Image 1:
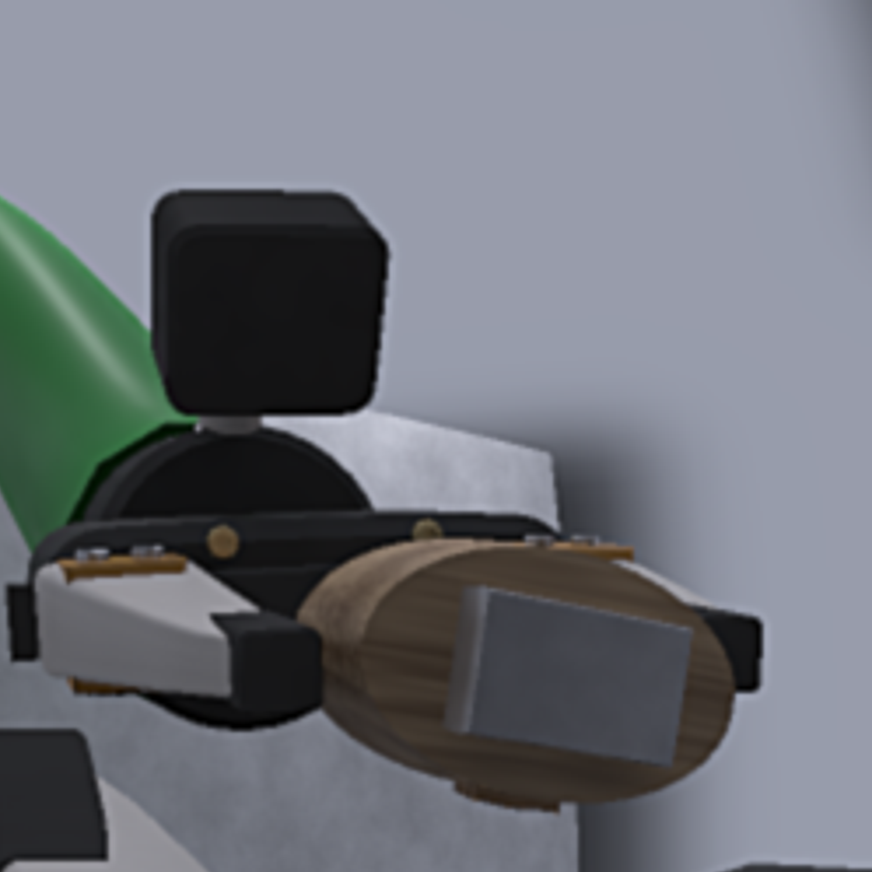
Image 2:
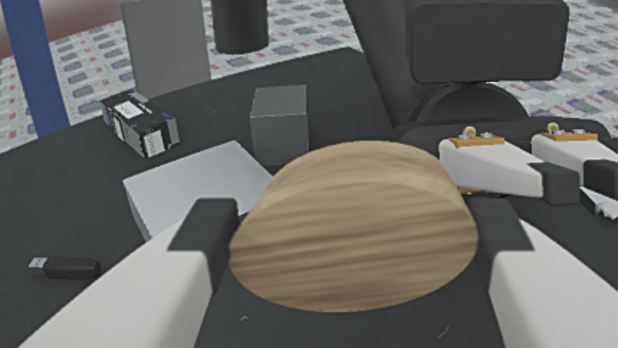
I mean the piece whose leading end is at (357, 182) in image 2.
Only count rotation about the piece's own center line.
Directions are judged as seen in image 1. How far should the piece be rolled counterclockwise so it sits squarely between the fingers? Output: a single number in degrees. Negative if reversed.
11.0
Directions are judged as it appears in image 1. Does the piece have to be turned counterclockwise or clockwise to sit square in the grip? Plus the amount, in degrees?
11.0° counterclockwise
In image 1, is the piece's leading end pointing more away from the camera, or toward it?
Toward
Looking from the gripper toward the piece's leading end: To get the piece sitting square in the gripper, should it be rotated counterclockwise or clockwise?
Clockwise
